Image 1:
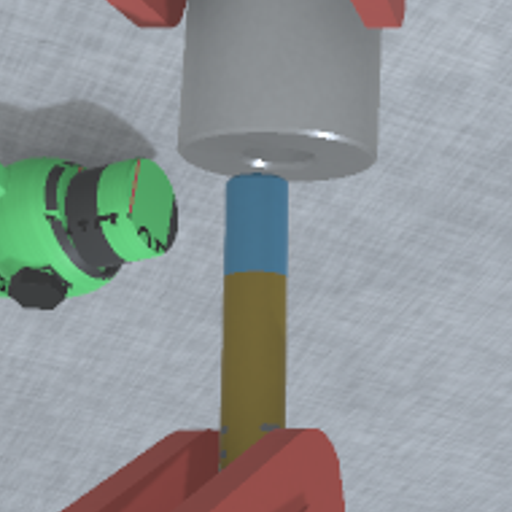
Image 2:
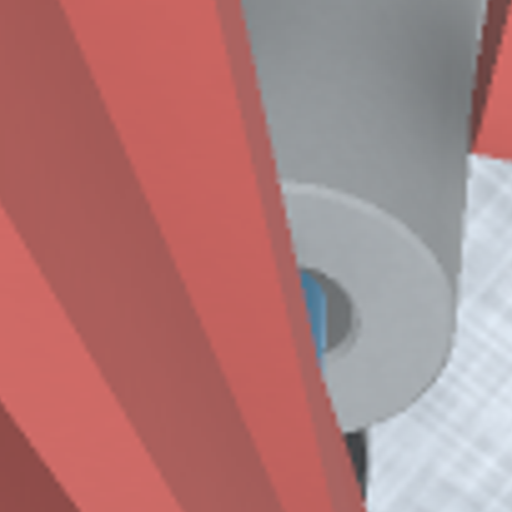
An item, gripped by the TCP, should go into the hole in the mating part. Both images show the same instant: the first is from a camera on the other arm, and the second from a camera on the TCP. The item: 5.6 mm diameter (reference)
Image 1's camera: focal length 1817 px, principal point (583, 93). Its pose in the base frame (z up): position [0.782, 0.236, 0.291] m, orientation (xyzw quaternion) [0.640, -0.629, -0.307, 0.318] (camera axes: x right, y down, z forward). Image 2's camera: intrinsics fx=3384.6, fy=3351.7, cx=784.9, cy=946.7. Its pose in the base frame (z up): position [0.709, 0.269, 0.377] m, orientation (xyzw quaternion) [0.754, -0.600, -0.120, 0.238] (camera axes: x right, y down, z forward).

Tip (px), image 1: (257, 180)
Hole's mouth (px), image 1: (277, 158)
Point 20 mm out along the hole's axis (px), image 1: (266, 373)
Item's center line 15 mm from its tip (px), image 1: (254, 344)
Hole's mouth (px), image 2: (291, 318)
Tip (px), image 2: (275, 300)
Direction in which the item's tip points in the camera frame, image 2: [-0.05, -0.76, 0.64]
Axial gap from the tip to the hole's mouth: 3.0 mm
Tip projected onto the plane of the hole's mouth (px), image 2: (280, 265)
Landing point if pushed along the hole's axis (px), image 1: (259, 148)
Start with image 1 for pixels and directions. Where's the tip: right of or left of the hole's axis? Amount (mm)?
1.8 mm left
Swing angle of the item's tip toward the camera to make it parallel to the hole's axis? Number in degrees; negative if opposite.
1
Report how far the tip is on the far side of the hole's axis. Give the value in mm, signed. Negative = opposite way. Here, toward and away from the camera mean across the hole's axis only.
-3.3
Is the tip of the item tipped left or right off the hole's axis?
Left
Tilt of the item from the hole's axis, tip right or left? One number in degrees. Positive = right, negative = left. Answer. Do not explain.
-2
